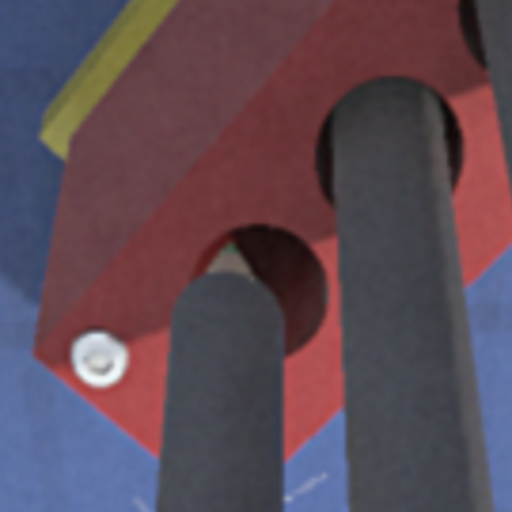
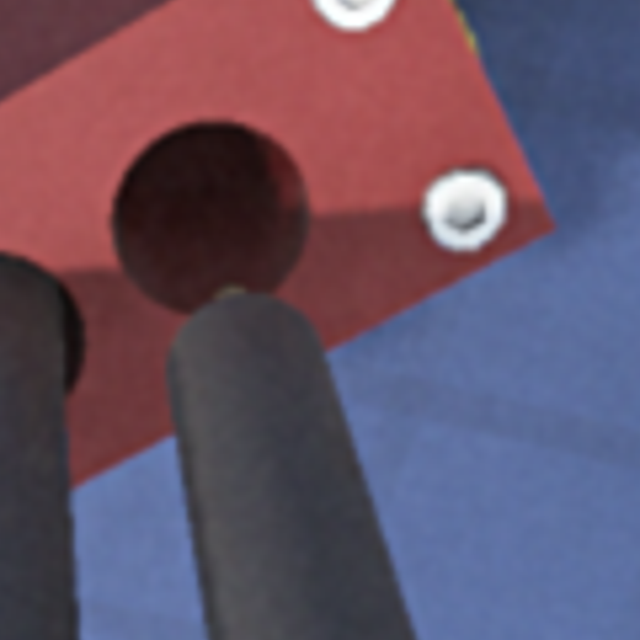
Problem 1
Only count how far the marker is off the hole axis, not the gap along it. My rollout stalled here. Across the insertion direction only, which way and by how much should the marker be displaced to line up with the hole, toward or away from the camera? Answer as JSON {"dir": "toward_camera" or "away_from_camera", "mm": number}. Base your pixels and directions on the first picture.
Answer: {"dir": "away_from_camera", "mm": 4.8}

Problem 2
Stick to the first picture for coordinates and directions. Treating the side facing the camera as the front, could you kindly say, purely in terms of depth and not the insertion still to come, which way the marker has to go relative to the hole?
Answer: Toward the back

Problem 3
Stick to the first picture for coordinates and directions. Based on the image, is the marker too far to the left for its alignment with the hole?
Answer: Yes

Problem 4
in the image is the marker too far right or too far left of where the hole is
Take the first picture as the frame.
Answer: too far left

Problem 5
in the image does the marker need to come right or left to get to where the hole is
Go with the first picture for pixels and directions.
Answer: right
